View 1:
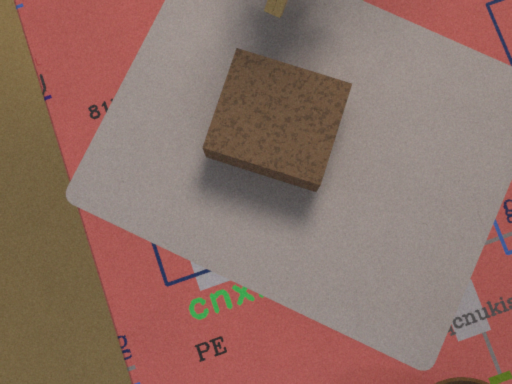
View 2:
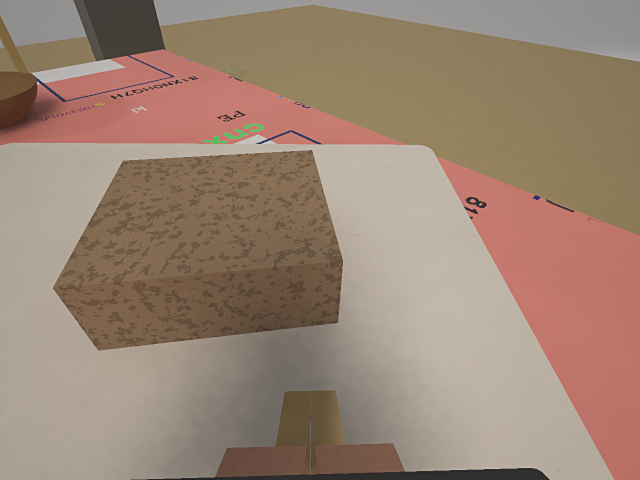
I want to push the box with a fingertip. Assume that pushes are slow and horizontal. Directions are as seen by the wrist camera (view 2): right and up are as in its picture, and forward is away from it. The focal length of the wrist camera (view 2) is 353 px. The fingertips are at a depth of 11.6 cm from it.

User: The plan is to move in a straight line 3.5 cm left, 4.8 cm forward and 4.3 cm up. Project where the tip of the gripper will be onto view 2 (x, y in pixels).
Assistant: [236, 265]

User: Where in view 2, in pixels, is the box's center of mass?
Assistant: [221, 235]

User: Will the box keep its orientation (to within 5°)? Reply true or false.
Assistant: true
